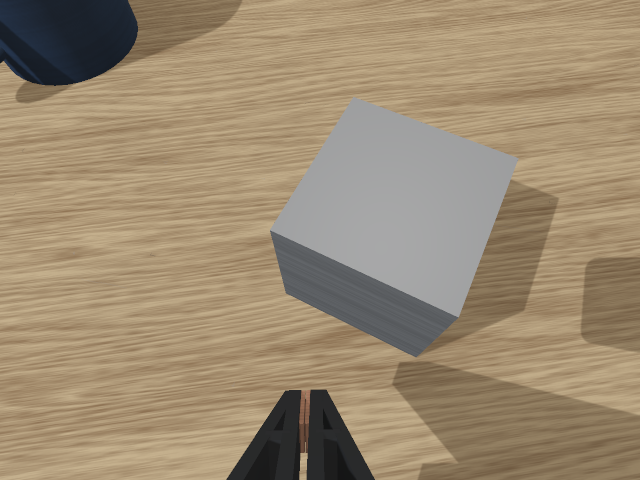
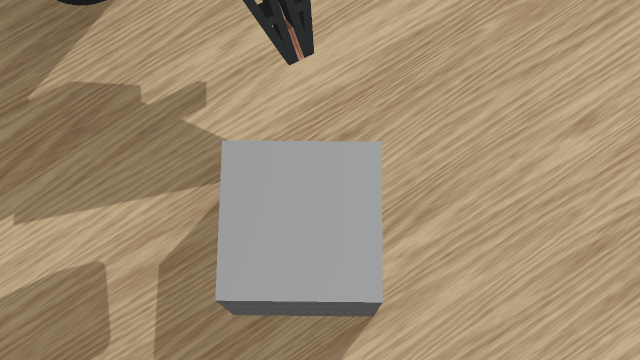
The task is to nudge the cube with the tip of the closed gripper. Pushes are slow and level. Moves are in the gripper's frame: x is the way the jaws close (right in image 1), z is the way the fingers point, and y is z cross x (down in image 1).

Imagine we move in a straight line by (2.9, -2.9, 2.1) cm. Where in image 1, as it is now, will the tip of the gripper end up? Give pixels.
(399, 274)

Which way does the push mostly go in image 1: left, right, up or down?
up

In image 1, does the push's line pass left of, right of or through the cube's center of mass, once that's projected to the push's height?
Right of it

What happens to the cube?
It slides, and turns counterclockwise by about 10° (seen from above).

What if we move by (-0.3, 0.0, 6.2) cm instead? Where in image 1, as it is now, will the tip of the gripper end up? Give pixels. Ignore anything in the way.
(301, 319)

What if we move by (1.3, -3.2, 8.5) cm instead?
(337, 231)

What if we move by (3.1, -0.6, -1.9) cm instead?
(444, 424)

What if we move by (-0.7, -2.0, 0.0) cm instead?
(275, 334)

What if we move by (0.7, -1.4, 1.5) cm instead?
(330, 332)

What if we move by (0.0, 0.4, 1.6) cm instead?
(308, 384)
